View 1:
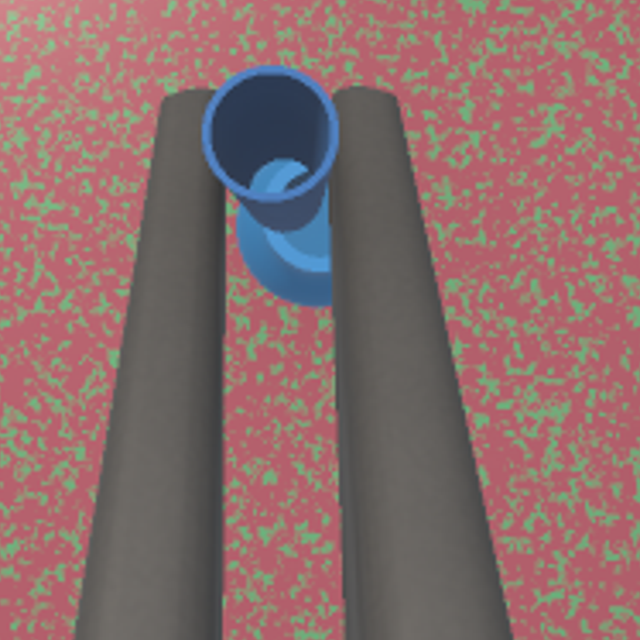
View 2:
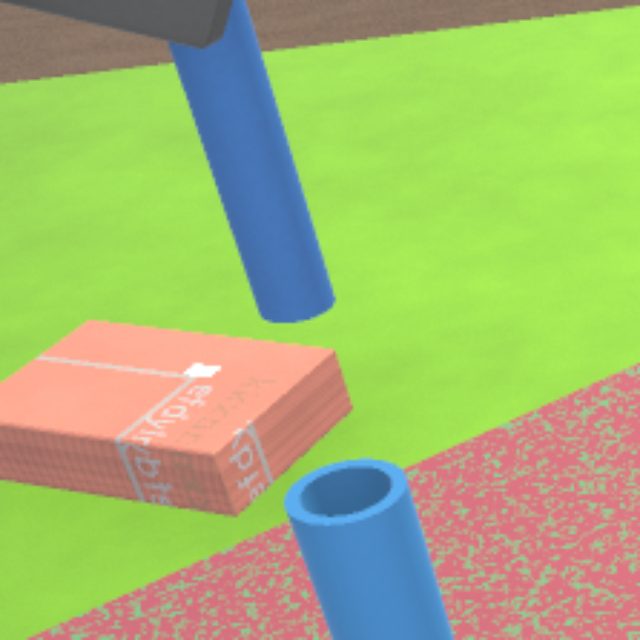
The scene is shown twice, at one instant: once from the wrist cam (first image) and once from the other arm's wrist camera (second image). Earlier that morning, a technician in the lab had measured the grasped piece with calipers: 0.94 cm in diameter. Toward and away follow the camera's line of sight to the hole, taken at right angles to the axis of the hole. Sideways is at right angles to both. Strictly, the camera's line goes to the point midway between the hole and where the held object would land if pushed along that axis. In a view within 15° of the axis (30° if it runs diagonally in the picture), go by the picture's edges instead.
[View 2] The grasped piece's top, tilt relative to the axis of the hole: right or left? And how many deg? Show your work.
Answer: Bottom at (297, 305)
20 mm back along its center line: (245, 144)
If it were straight, that would be at (245, 144)
The difference has a component of 0.0 px right
At about 8.9 px/mm, that's 0.0 / 8.9 = 0.0 mm
Its top leans asin(0.0 / 20) = 0° that way
=> 0 degrees

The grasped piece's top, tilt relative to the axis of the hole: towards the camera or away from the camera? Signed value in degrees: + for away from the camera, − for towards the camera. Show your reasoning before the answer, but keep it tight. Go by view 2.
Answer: If it were straight, the grasped piece would be seen about 67° from end-on
It's seen about 67° from end-on
Its top leans 67 - 67 = 0°
=> 0

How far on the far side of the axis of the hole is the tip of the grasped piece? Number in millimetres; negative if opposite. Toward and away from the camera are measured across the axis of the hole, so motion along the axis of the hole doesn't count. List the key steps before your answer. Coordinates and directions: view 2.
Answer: Bottom at (297, 305), hole at (345, 491)
Gap along the axis ≈ 23.9 mm
Pushed straight in, it lands at (350, 471)
Its miss has a component of 17.5 px away from the camera
Scale that way ≈ 3.77 px/mm
Offset = 17.5 / 3.77 = 4.6 mm
=> 4.6
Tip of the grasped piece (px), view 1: (284, 193)
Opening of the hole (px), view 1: (320, 213)
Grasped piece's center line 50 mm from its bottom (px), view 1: (276, 158)
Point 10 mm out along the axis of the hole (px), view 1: (321, 209)
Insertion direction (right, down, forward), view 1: [0.14, 0.06, 0.99]
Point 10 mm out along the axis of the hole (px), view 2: (324, 424)
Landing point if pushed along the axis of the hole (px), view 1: (286, 203)
